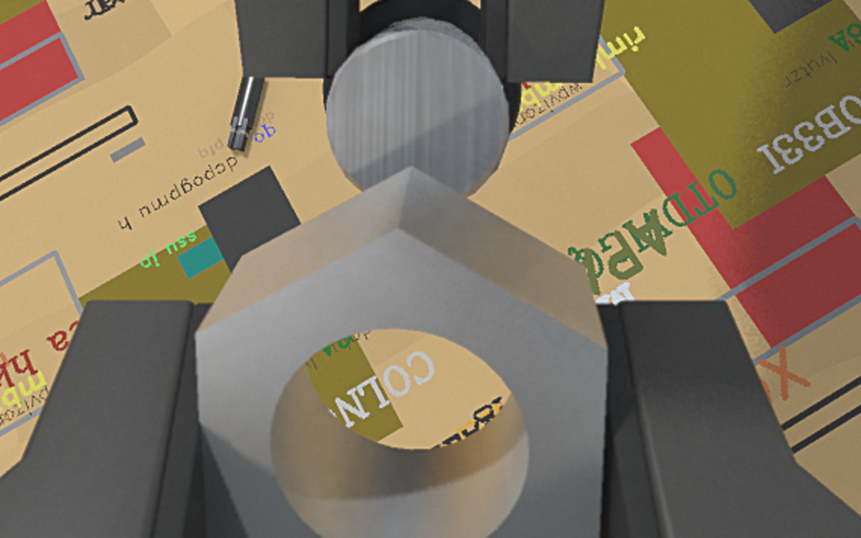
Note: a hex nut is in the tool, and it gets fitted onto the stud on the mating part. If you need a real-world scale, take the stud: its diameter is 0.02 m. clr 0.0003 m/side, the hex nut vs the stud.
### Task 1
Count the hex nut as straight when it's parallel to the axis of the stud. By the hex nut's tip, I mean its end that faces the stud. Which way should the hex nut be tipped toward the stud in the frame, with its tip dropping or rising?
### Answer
dropping

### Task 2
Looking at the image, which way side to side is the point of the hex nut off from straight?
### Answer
Right

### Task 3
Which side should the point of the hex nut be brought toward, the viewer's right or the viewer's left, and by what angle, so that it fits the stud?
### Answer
The viewer's left, 2°

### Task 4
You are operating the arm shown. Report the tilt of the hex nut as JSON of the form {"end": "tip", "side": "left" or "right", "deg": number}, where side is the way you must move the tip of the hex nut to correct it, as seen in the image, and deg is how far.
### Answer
{"end": "tip", "side": "left", "deg": 2}

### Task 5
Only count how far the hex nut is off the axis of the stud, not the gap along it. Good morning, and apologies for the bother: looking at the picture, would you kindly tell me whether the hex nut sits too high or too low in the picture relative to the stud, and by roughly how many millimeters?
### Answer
Too low, by 20.5 mm

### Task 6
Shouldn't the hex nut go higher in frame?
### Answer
Yes
